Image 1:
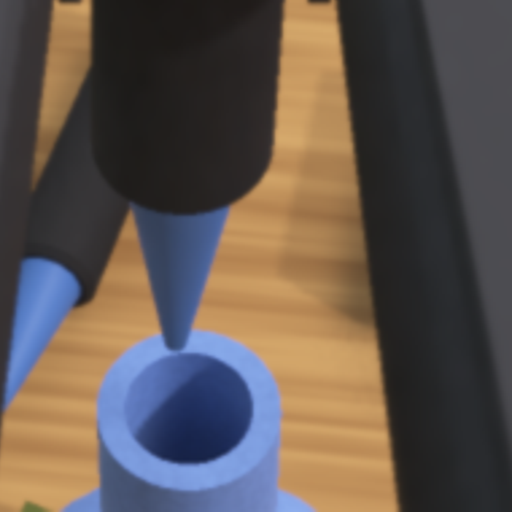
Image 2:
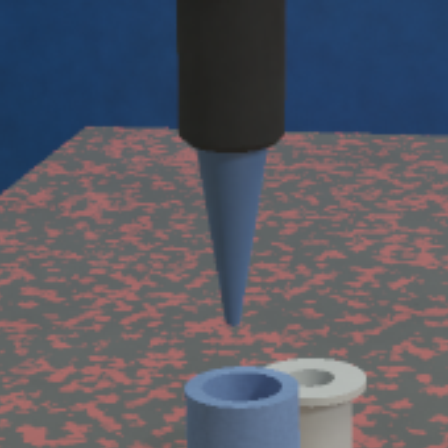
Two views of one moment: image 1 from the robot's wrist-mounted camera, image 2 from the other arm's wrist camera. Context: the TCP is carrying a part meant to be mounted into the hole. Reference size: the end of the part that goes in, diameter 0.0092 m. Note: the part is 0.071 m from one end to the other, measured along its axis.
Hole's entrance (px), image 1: [188, 407]
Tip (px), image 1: [175, 341]
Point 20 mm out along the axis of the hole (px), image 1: [189, 252]
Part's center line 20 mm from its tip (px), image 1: [181, 183]
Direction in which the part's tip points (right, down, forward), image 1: [-0.03, 0.75, 0.66]
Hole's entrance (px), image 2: [241, 386]
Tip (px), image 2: [232, 323]
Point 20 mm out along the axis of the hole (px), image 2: [238, 238]
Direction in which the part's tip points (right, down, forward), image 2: [0.01, 0.93, 0.36]
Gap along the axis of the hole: 8.5 mm
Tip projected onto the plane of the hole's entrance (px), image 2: [234, 385]
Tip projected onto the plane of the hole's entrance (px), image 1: [175, 404]
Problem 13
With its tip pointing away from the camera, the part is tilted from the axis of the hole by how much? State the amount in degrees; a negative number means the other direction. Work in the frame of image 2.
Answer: 2
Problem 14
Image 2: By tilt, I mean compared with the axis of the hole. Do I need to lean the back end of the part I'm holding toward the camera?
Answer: No.
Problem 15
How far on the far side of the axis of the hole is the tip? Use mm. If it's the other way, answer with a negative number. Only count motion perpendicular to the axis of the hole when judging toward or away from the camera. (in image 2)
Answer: 0.5
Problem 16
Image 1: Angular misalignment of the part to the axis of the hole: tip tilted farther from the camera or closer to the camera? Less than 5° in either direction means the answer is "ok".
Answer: ok
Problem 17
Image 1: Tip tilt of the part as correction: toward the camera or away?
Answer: As correction, the tip should be tilted 2° toward the camera.
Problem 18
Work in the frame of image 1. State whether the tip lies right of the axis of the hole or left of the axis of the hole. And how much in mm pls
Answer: 1.1 mm left
